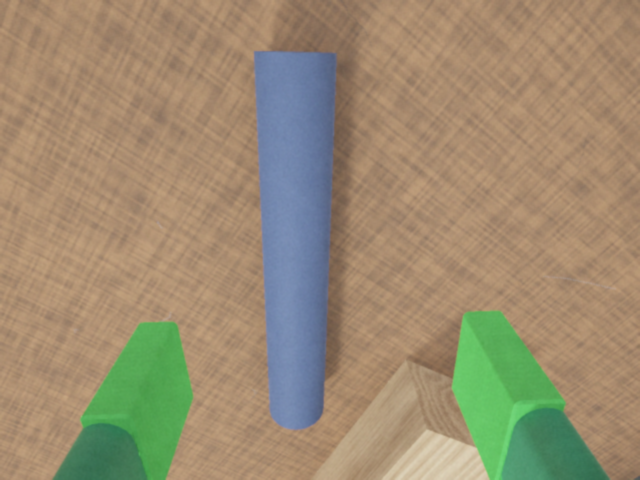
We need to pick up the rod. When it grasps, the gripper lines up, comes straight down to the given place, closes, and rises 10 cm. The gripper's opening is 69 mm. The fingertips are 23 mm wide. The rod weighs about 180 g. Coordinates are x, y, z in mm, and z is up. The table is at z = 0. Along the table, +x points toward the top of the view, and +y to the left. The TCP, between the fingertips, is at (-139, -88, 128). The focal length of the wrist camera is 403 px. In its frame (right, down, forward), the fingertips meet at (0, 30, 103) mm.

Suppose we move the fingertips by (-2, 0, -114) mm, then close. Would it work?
Yes.

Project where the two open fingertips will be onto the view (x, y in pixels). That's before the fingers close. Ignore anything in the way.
(249, 207) and (384, 202)

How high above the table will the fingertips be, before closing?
14 mm

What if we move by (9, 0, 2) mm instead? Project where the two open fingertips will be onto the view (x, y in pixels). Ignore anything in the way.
(179, 336) and (464, 326)

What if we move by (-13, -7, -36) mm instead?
(241, 318) and (439, 311)

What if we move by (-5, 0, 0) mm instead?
(189, 375) and (454, 366)

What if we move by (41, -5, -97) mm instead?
(247, 126) and (409, 121)

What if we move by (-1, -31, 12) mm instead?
(307, 397) and (606, 387)

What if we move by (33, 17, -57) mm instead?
(169, 171) and (368, 165)

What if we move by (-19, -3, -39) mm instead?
(231, 326) and (422, 319)
